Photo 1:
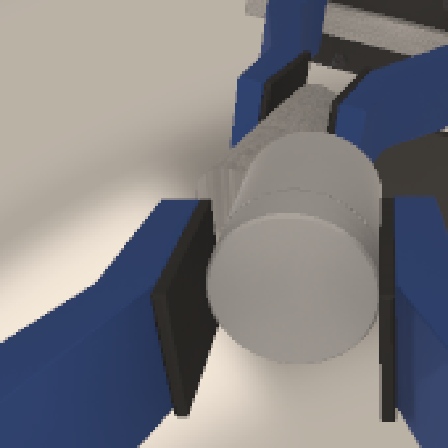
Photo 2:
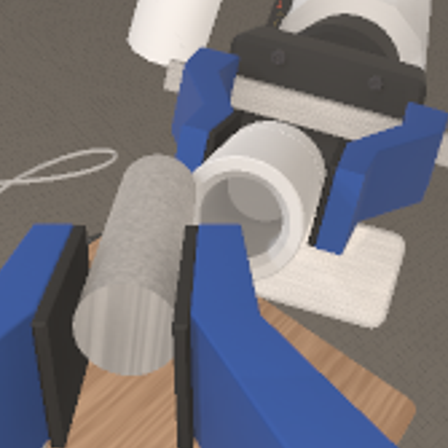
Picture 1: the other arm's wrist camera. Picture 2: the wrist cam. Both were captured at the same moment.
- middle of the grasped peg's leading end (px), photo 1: (229, 203)
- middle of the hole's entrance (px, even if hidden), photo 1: (312, 196)
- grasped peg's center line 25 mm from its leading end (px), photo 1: (277, 152)
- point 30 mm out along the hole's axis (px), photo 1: (325, 140)
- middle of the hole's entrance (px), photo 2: (238, 221)
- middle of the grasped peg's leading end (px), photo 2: (158, 190)
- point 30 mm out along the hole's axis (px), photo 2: (195, 281)
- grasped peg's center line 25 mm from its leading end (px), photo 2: (145, 247)
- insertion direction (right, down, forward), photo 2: [0.26, -0.28, 0.93]
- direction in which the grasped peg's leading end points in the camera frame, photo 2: [0.03, -0.37, 0.93]
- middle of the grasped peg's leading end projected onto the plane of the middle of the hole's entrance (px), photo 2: (161, 187)
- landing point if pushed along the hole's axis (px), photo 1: (227, 207)
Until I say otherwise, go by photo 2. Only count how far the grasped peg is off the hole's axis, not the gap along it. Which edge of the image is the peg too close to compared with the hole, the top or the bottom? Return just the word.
top
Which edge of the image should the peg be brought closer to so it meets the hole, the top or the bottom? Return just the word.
bottom
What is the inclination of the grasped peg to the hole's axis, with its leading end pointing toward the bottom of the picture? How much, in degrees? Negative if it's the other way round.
-5
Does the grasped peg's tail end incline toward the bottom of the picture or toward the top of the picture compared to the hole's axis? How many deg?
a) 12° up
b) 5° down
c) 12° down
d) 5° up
b
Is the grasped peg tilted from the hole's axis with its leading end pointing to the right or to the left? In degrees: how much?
14° left
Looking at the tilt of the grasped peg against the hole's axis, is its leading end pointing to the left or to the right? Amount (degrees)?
14° left
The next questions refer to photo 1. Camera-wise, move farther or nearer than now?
Nearer
